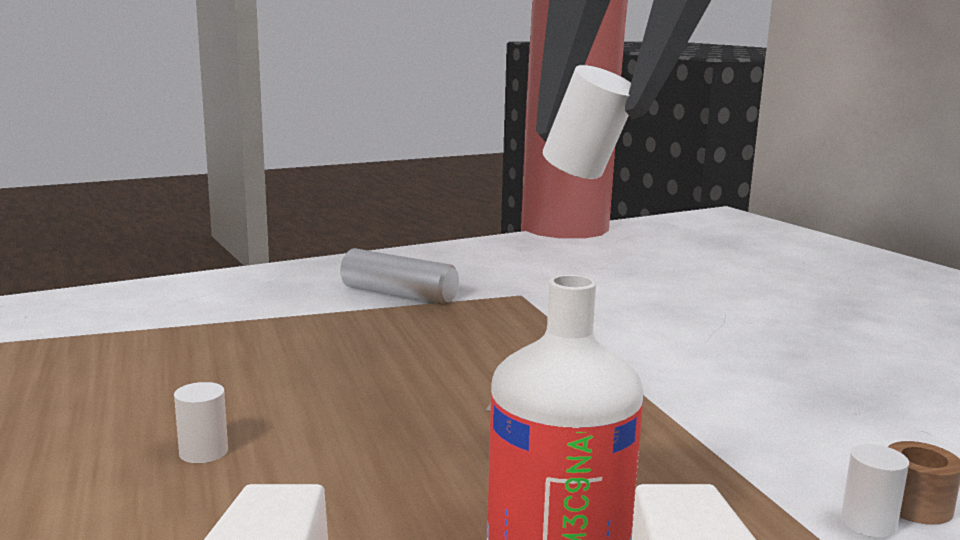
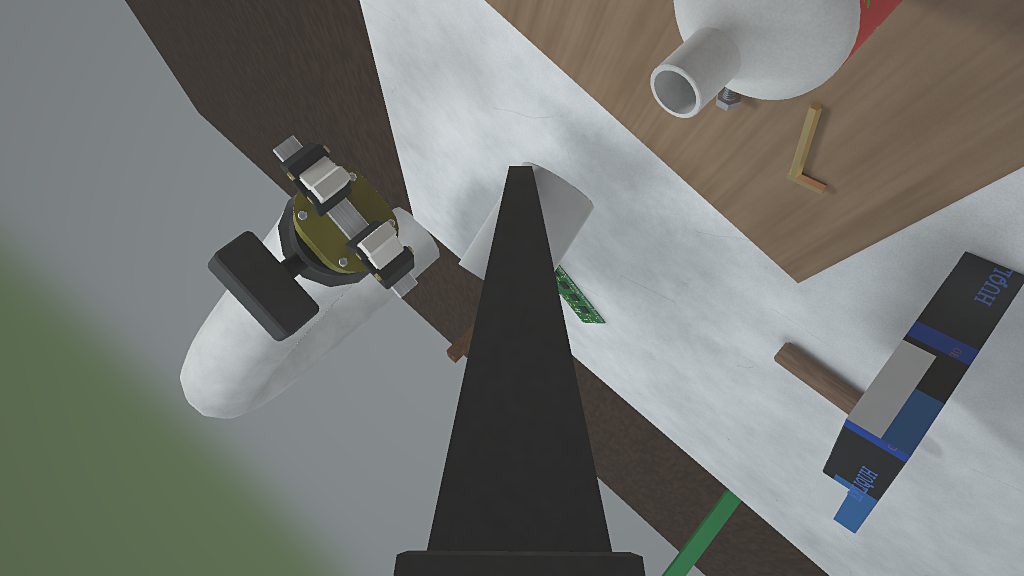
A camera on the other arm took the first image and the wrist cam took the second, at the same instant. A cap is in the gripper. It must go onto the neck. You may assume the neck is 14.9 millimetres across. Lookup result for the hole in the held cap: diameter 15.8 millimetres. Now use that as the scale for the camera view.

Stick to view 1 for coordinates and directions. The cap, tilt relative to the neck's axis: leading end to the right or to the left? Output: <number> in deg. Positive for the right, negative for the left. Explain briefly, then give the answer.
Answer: Leading end at [572, 162]
20 mm back along its center line: [597, 103]
If it were straight, that would be at [575, 96]
The difference has a component of 21.8 px to the right
At about 3.42 px/mm, that's 21.8 / 3.42 = 6.4 mm
Its rear end leans asin(6.4 / 20) = 19° that way, so its leading end points to the left
So: -19

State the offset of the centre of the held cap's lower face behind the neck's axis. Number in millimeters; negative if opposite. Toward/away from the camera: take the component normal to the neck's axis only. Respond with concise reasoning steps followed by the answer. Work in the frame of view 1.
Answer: View 1: leading end at [572, 162], neck at [572, 281]
View 2: leading end at [558, 185], neck at [674, 92]
Let g be the gap along the axis, d the offset away from view 1's camera, and s the offset to the right in view 1
s ≈ -2.1 mm
In view 1 it looks 35.9 mm out along the axis: 0.96 g + 0.3 d = 35.9
In view 2 it looks 31.5 mm out along the axis: 0.77 g - 0.6 d + 0.19 s = 31.5
Solving: g = 38.5 mm, d = -3.7 mm
So: -3.7

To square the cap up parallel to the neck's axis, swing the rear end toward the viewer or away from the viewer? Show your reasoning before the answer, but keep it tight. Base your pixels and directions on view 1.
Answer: If it were straight, the cap would be seen about 80° from end-on
It's seen about 69° from end-on
Its rear end leans 80 - 69 = 11° toward the viewer, so its leading end points away from the viewer
So: Away
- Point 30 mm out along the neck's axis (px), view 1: [577, 188]
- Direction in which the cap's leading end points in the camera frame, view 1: [-0.32, 0.81, 0.49]
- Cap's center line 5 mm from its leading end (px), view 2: [546, 203]
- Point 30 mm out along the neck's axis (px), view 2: [595, 167]
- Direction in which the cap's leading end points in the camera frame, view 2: [0.53, -0.85, 0.01]
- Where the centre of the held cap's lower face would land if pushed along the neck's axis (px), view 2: [661, 88]
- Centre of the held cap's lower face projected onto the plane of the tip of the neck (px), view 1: [565, 284]

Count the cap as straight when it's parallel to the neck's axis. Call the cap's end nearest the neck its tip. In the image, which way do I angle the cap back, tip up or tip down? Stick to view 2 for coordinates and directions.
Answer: Tip down

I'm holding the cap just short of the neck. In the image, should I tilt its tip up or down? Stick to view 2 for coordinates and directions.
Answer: Down
